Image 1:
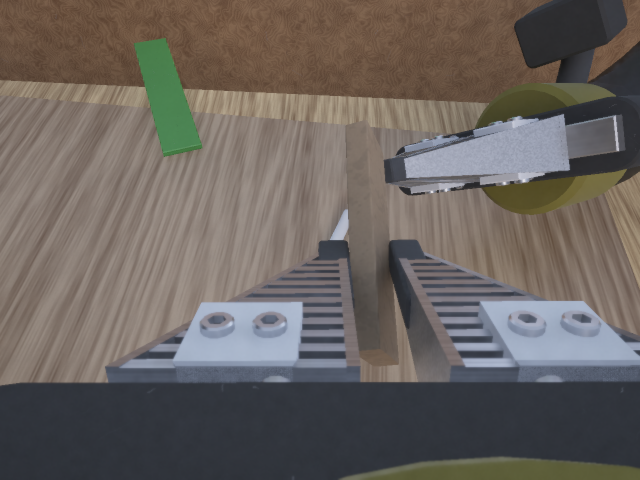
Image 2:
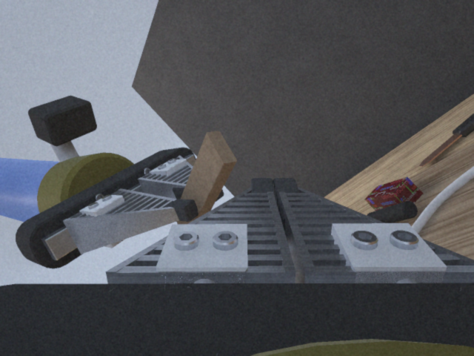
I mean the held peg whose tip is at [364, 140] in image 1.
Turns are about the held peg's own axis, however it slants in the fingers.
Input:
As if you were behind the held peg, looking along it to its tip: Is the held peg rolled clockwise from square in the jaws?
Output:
No

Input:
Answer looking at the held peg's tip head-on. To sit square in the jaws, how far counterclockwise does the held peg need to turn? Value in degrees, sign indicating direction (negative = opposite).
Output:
21

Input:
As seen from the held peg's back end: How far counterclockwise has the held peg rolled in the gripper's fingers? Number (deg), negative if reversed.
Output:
21
